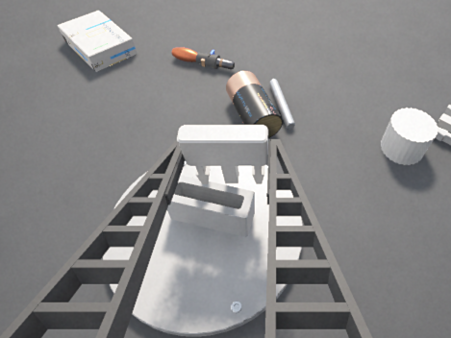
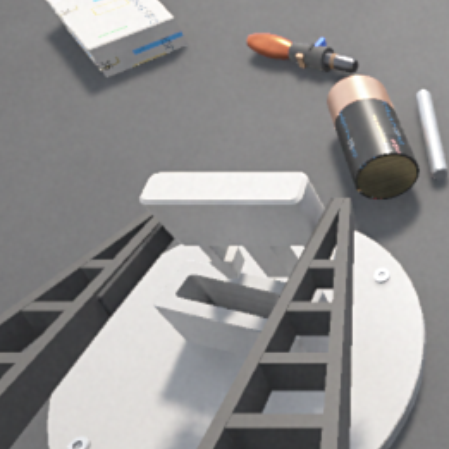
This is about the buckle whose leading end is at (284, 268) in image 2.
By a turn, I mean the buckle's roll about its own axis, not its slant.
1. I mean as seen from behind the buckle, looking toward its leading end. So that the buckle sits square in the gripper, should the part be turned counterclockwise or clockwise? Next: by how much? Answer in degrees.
0°
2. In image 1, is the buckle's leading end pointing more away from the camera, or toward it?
away
